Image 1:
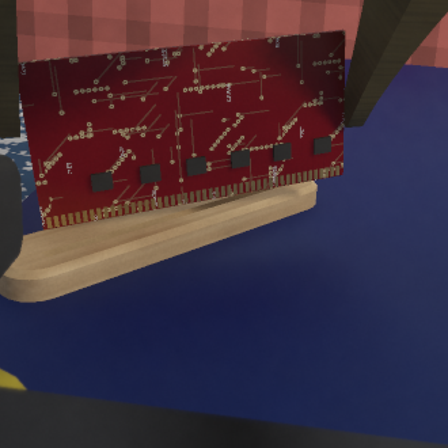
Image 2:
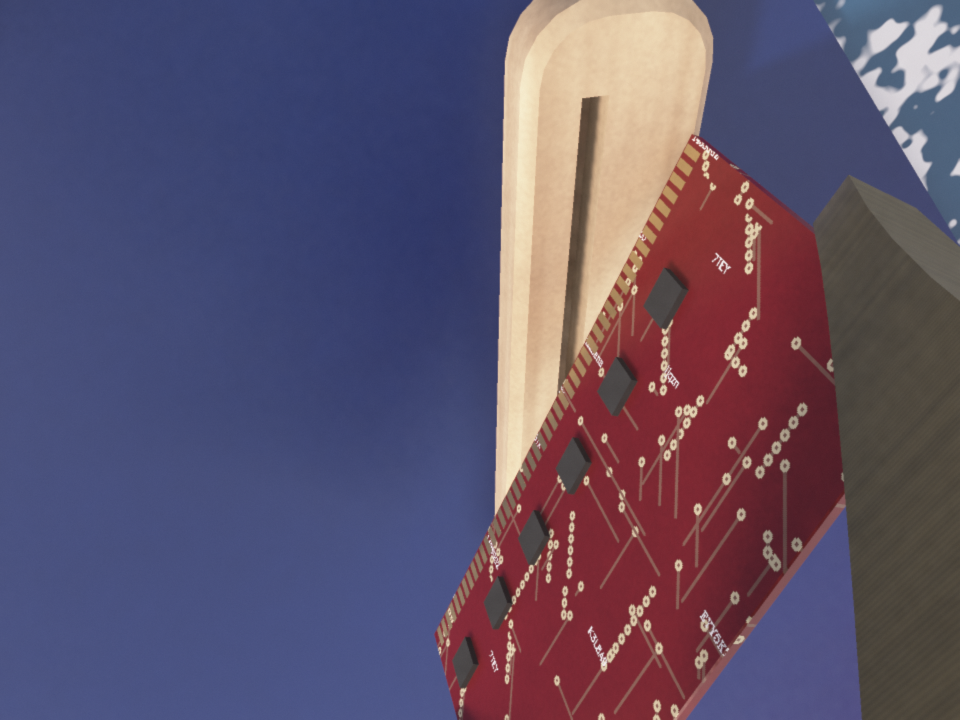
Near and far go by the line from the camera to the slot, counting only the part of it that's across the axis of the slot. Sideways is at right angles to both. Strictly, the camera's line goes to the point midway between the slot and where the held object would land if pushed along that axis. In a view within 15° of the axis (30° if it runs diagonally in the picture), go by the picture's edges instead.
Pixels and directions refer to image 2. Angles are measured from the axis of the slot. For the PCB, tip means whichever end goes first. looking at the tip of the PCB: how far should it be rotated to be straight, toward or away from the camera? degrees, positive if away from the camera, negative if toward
-7°

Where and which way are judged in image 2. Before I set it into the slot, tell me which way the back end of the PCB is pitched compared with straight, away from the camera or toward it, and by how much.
Toward the camera by 7°

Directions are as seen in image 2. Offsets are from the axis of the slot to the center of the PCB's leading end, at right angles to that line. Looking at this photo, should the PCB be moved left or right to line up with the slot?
It should be moved right.

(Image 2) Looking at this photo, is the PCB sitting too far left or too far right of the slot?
It's sitting too far left.

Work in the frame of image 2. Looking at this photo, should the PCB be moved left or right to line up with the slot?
It should be moved right.

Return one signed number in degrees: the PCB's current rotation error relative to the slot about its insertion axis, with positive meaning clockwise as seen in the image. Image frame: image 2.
24

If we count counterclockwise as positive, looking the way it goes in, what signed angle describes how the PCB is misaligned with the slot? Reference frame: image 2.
-24°

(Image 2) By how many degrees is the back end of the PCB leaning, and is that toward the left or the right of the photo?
2°, toward the right.
